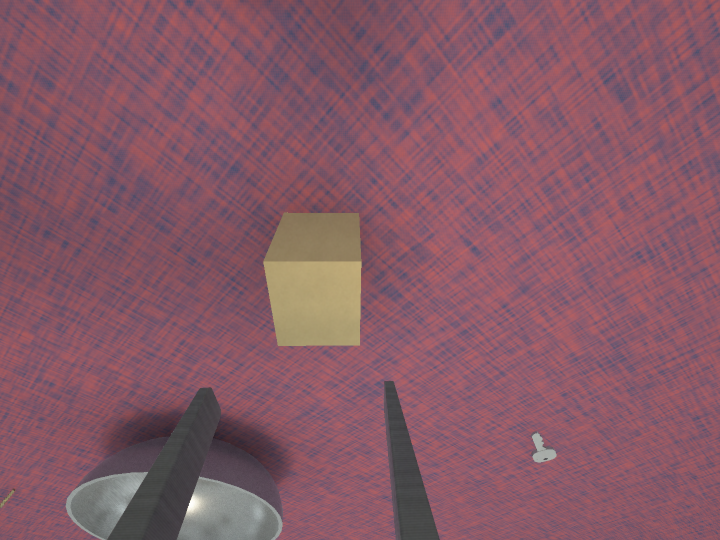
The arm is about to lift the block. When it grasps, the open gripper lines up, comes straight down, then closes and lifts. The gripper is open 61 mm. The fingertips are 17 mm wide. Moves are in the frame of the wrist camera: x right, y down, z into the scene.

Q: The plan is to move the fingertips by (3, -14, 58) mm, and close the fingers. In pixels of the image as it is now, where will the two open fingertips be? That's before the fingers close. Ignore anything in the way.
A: (268, 331) and (381, 327)

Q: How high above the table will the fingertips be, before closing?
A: 28 mm

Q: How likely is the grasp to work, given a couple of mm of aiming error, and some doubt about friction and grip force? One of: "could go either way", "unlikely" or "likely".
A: could go either way

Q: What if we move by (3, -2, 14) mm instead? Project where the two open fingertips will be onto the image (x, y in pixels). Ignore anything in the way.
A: (238, 381) and (388, 375)

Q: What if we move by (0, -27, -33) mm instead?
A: (162, 343) and (392, 335)
